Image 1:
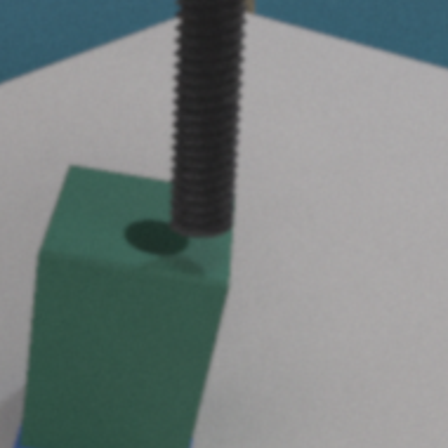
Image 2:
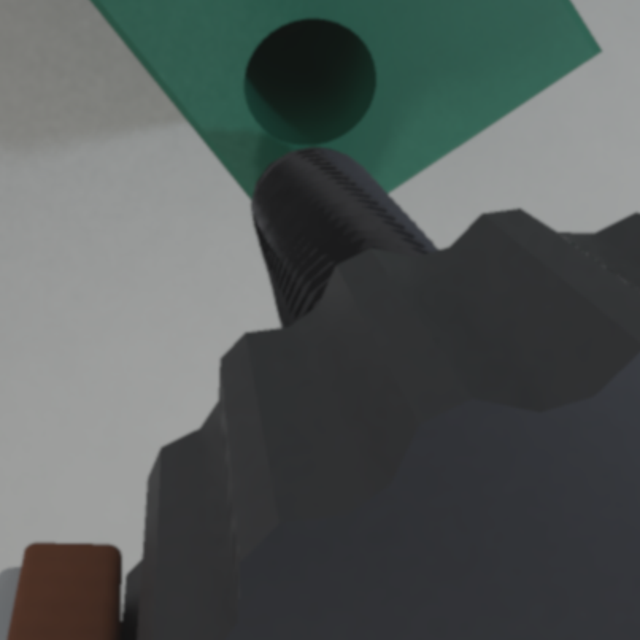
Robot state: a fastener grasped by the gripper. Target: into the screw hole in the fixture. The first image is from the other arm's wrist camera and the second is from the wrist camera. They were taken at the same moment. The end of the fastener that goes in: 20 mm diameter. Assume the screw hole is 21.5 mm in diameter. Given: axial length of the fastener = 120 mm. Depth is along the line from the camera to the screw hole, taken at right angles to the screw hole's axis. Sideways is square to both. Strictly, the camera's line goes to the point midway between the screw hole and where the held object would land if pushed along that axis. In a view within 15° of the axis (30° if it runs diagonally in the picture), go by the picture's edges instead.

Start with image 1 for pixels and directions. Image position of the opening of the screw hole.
[156, 237]

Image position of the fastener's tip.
[201, 226]

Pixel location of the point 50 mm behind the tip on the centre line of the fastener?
[209, 57]

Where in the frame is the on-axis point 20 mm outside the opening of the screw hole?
[166, 181]

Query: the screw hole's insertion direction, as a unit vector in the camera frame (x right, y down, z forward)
[-0.10, 0.75, 0.65]

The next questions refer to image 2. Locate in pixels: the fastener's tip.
[313, 206]

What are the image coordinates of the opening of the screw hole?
[310, 83]

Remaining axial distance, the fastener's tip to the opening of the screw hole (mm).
12.4 mm

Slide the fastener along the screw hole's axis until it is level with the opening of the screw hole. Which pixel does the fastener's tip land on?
[304, 176]

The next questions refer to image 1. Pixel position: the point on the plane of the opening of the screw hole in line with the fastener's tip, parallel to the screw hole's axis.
[193, 260]

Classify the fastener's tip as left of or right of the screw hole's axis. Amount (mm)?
Right, 13.0 mm

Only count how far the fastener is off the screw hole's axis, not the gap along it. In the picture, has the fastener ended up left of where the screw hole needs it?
No

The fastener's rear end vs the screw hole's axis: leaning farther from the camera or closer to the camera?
Farther

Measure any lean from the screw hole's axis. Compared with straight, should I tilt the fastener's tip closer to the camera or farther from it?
Farther from the camera.

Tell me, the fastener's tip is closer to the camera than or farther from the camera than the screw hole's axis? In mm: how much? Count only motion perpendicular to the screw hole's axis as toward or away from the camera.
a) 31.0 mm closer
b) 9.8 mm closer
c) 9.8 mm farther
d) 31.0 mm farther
b

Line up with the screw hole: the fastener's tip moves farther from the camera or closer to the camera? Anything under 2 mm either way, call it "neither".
Farther

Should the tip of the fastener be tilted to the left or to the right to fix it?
The tip should be tilted to the left.
